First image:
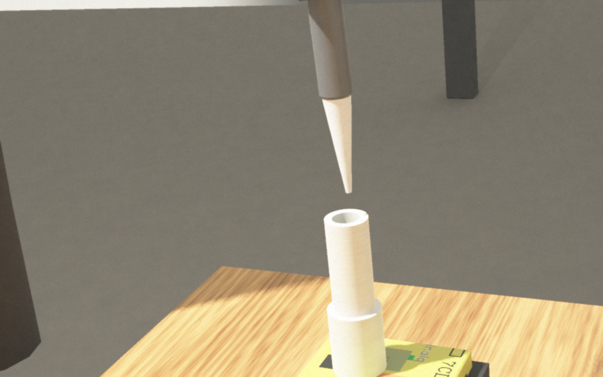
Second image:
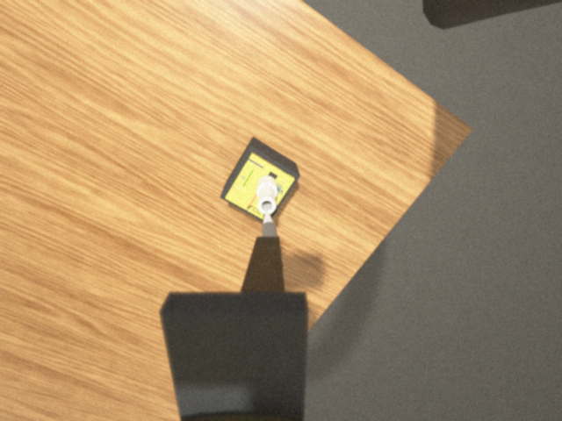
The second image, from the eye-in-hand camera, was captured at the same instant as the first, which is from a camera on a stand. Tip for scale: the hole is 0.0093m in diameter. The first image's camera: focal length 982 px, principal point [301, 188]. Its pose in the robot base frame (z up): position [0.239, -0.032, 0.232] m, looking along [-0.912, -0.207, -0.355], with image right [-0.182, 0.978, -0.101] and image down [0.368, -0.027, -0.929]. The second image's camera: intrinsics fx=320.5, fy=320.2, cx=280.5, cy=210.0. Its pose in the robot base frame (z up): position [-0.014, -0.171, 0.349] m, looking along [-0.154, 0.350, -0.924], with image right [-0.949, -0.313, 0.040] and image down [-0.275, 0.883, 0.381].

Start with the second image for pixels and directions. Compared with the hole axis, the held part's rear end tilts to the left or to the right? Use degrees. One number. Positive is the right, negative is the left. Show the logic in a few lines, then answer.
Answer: Tip at [266, 211]
30 mm back along its center line: [268, 227]
If it were straight, that would be at [266, 228]
The difference has a component of 2.0 px to the right
At about 1.47 px/mm, that's 2.0 / 1.47 = 1.4 mm
Its rear end leans asin(1.4 / 30) = 3° that way, so its tip points to the left
Answer: 3

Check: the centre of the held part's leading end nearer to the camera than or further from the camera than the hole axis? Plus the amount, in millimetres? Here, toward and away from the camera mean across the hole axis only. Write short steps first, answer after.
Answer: The second image: tip at [266, 211], hole at [266, 205]
The first image: tip at [348, 192], hole at [346, 217]
Let g be the gap along the axis, d the offset away from the second image's camera, and s the offset to the right in the second image
s ≈ 0.0 mm
In the second image it looks 4.6 mm out along the axis: 0.37 g + 0.93 d = 4.6
In the first image it looks 7.9 mm out along the axis: 0.92 g + 0.05 d + 0.38 s = 7.9
Solving: g = 8.5 mm, d = 1.6 mm
Answer: 1.6 mm further

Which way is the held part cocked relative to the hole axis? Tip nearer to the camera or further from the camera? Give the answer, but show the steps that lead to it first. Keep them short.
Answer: Tip at [266, 211]
30 mm back along its center line: [268, 227]
If it were straight, that would be at [266, 228]
The difference has a component of 1.2 px nearer to the camera
At about 1.33 px/mm, that's 1.2 / 1.33 = 0.9 mm
Its rear end leans asin(0.9 / 30) = 2° that way, so its tip points further from the camera
Answer: further
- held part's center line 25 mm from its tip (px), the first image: [338, 114]
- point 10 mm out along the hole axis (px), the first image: [343, 188]
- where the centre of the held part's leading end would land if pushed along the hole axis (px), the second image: [266, 207]
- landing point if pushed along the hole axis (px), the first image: [351, 217]

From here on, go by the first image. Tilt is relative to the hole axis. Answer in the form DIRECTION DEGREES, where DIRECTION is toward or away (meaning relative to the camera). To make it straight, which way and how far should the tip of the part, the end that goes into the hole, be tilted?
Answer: away 2

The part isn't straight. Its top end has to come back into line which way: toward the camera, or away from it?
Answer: toward
